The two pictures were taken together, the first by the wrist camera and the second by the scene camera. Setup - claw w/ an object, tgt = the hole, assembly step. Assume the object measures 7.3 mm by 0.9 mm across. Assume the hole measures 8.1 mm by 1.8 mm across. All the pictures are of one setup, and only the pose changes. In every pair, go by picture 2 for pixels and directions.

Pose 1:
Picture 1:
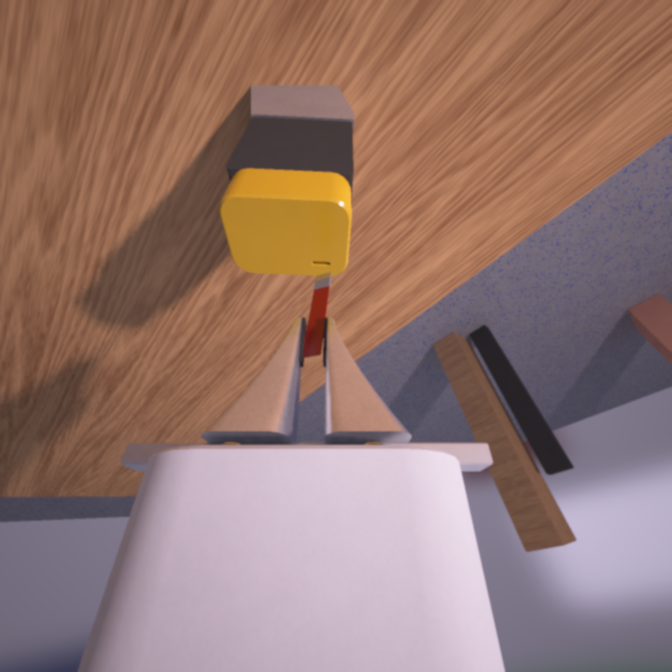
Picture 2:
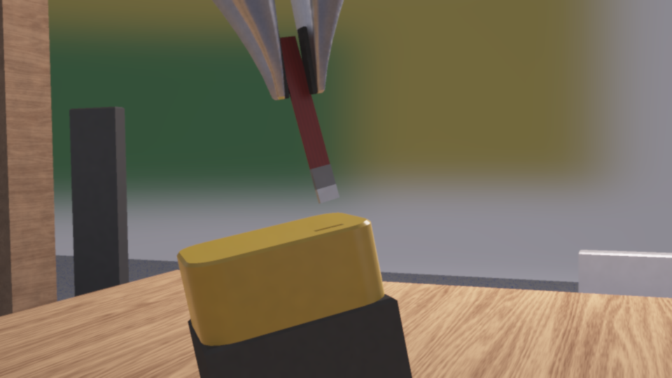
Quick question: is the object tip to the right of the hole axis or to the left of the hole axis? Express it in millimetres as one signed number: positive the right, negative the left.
2

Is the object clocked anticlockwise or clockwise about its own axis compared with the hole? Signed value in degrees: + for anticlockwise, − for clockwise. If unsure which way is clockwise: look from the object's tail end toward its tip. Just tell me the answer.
23

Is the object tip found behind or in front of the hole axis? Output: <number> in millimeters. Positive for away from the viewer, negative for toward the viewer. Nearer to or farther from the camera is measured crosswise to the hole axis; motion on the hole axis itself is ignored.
1
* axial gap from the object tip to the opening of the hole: 8 mm

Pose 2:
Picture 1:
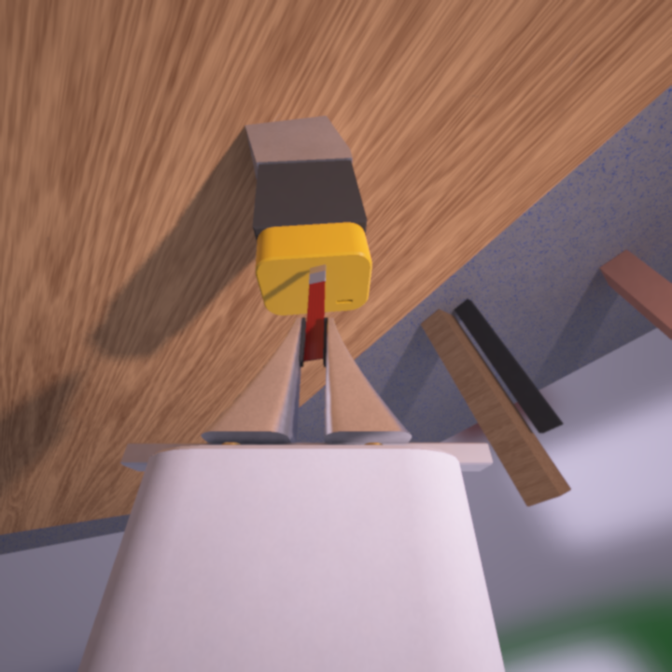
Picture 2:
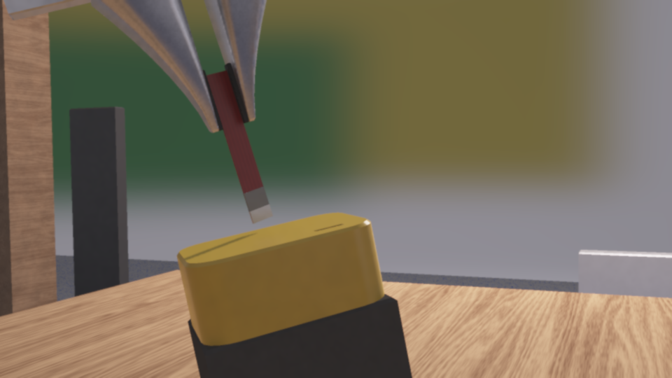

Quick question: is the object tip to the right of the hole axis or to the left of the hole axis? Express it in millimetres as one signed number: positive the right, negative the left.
-19

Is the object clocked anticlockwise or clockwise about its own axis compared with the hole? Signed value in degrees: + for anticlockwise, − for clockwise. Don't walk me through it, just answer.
17

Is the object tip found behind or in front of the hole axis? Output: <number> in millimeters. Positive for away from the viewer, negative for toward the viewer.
24
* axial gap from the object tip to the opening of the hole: 3 mm

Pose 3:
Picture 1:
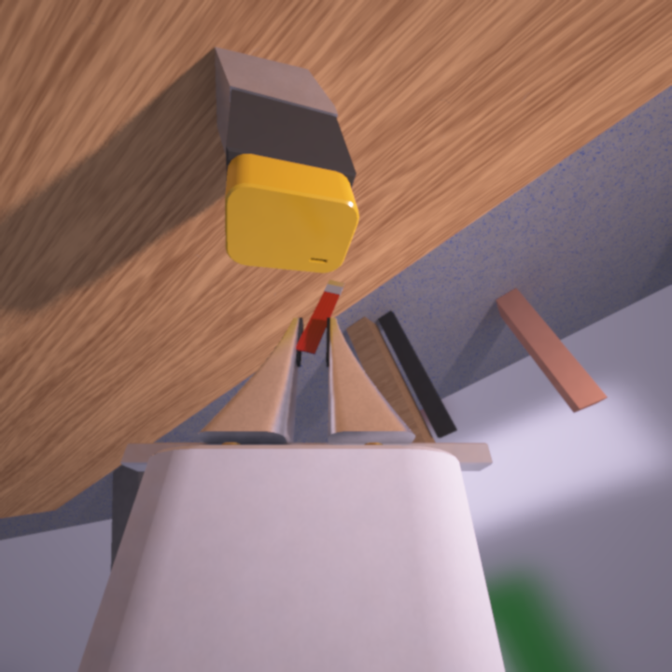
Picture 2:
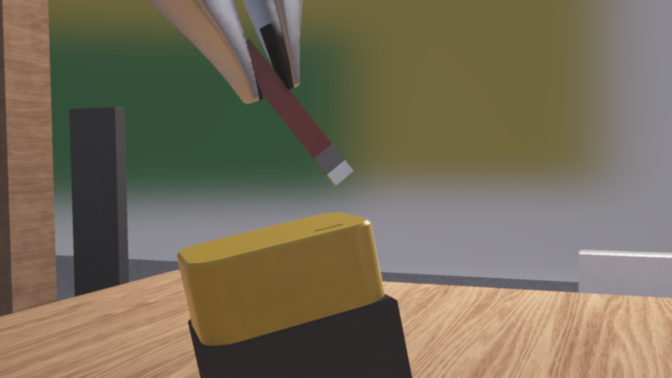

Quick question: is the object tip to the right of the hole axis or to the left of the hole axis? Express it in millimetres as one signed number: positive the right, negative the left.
7

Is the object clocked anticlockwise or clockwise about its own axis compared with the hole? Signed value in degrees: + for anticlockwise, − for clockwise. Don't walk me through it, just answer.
11

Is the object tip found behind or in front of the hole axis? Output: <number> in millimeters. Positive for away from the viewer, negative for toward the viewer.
2
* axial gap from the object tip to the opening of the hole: 13 mm

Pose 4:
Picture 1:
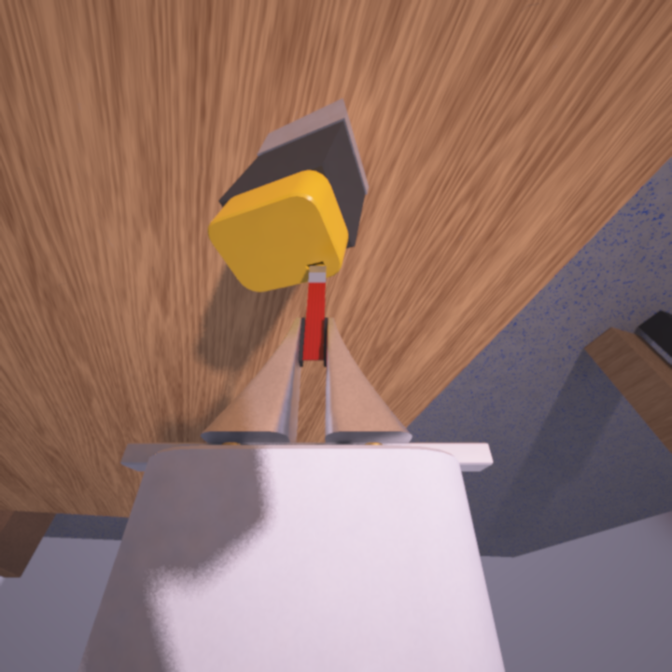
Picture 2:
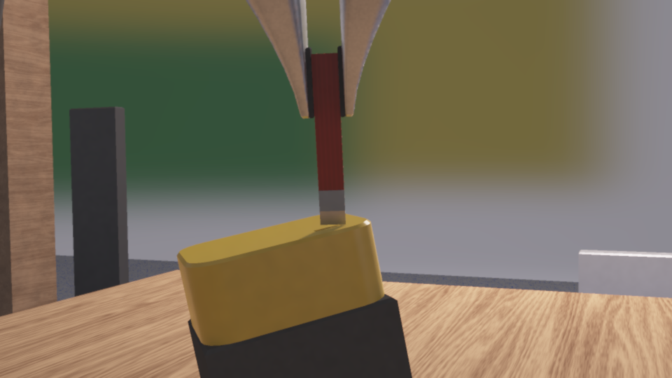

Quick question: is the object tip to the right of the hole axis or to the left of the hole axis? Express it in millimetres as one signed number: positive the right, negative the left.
1

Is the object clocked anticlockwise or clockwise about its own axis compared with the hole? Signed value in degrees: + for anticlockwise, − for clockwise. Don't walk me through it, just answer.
-21

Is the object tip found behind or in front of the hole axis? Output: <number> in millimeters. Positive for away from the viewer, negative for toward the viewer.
0
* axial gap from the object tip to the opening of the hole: 1 mm
